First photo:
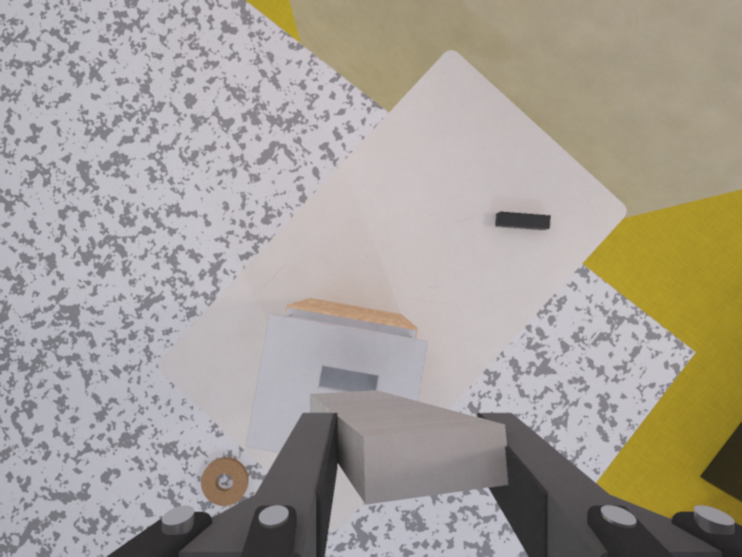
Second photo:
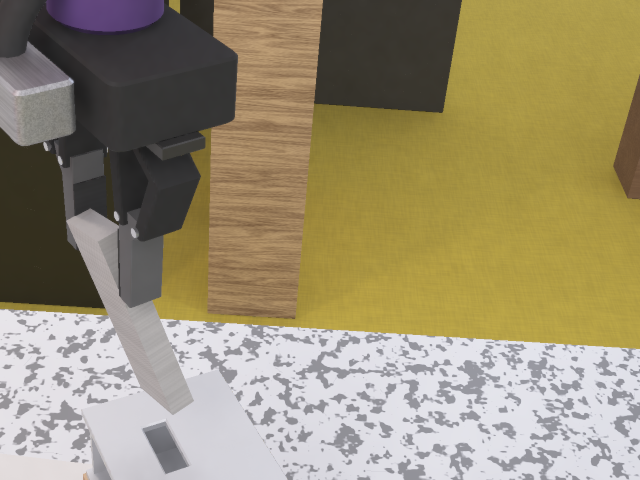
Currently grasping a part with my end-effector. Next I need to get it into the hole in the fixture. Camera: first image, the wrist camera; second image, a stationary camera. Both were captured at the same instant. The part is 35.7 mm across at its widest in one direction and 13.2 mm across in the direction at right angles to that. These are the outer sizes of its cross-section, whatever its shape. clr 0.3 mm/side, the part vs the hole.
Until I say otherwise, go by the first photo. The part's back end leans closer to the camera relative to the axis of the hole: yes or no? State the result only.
Yes
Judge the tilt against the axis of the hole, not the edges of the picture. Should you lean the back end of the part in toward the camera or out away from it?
away
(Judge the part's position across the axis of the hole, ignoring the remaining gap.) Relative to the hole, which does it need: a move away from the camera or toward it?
toward
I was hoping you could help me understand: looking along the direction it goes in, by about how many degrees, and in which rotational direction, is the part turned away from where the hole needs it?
10° counterclockwise
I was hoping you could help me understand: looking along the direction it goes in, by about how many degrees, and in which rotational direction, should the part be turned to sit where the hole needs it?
10° clockwise
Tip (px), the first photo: (344, 405)
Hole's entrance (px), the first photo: (348, 381)
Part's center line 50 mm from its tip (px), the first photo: (370, 420)
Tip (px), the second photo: (167, 394)
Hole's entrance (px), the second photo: (165, 445)
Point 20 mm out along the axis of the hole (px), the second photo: (165, 419)
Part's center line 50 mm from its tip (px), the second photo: (134, 320)
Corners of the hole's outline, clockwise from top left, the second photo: (142, 427), (165, 420), (189, 464), (165, 472)
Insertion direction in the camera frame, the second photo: [-0.08, 0.81, 0.58]
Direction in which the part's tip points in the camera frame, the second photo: [0.25, 0.83, 0.51]
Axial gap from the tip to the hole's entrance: 38.6 mm
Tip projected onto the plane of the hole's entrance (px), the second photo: (167, 445)
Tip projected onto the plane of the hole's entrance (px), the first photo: (348, 383)
